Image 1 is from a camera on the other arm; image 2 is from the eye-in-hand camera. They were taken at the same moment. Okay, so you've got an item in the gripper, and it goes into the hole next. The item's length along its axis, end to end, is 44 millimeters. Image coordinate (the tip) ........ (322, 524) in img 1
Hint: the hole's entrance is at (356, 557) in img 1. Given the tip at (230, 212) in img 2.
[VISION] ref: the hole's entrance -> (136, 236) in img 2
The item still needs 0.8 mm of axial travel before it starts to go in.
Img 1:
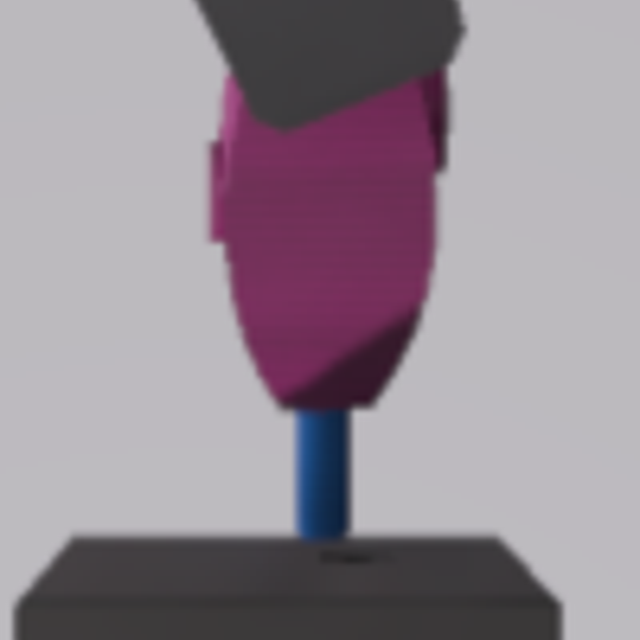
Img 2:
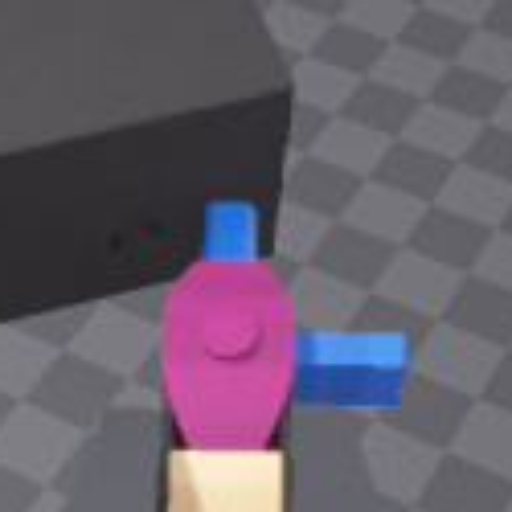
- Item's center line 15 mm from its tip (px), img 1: (324, 186)
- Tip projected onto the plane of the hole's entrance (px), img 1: (322, 542)
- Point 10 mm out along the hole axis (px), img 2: (178, 338)
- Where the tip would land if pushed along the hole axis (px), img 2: (226, 204)
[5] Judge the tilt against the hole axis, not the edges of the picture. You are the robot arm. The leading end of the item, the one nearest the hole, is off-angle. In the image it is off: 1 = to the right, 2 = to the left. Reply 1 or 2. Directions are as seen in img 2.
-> 1
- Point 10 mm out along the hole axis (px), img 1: (360, 309)
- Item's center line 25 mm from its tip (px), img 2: (224, 492)
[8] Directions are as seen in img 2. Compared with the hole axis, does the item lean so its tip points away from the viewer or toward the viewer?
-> Away
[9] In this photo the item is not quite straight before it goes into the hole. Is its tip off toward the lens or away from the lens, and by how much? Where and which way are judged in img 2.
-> Away from the lens, 6.6°
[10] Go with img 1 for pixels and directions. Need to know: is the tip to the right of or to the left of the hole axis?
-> Left
